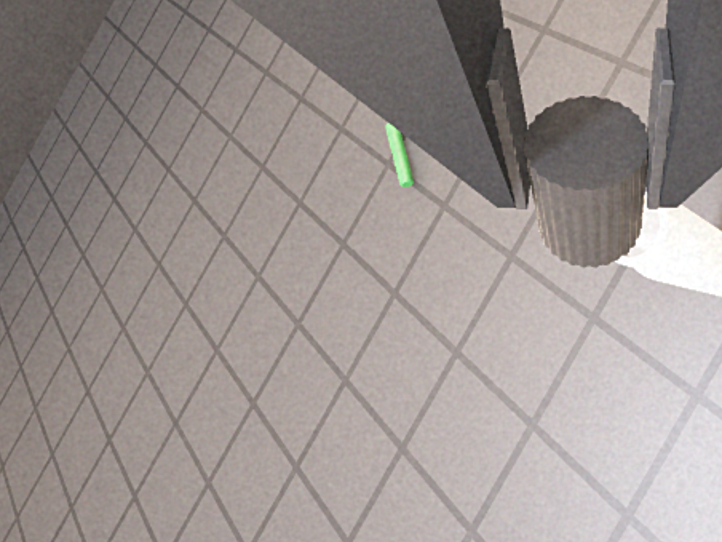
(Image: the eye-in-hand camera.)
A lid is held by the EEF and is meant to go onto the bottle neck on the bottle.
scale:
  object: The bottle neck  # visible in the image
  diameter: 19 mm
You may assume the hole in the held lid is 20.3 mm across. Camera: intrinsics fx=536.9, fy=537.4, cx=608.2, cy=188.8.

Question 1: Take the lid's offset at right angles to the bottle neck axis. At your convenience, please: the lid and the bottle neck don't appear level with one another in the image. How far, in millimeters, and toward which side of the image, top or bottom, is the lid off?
Toward the bottom, 2.8 mm

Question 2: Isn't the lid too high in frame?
No

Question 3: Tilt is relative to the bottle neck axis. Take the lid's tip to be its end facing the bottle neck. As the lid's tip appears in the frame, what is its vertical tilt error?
Tip tilted down

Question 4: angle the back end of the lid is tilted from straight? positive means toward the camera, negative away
+14°

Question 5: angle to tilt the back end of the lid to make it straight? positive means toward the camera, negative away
-14°

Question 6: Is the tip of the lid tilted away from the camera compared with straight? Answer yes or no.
yes

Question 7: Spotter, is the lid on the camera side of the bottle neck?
No

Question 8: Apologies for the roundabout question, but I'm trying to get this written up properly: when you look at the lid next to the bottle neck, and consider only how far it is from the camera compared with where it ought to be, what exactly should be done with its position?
Move it closer to the camera
